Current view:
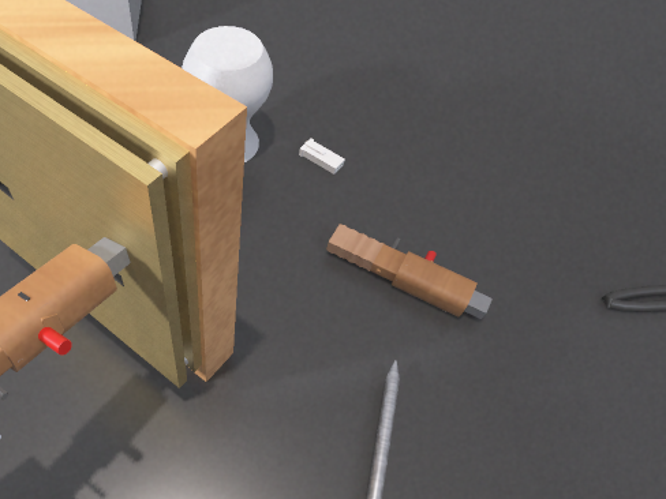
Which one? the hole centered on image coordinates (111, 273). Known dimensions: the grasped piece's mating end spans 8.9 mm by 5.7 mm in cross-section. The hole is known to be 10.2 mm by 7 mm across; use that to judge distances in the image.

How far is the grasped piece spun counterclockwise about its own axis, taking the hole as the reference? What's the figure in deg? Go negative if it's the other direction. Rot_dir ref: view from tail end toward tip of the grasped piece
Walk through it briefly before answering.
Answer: Across its tip, its midline runs from x=115, y=242 to x=120, y=256
Matched to the hole, that would run from x=117, y=243 to x=118, y=255
So it's rolled about 15° counterclockwise
Answer: 15

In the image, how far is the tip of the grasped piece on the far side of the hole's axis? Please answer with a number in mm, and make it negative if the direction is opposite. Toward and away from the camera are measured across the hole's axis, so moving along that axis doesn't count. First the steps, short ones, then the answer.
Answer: Tip at x=117, y=249, hole at x=111, y=273
Gap along the axis ≈ 0.6 mm
Pushed straight in, it lands at x=119, y=248
Its miss has a component of 22.1 px closer to the camera
Scale that way ≈ 1.0 px/mm
Offset = 22.1 / 1.0 = 22.1 mm
Answer: -22.1

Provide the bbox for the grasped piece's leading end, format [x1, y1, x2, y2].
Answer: [105, 237, 130, 261]

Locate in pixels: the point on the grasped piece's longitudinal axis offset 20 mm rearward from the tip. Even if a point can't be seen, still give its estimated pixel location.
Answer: x=63, y=291

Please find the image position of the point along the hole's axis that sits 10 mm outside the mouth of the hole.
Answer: x=88, y=293

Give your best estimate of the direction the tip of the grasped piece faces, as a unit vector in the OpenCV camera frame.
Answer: [0.63, -0.60, 0.50]

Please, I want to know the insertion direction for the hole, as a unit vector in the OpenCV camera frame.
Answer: [0.64, -0.65, 0.41]

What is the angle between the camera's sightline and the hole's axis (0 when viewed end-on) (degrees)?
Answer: 73
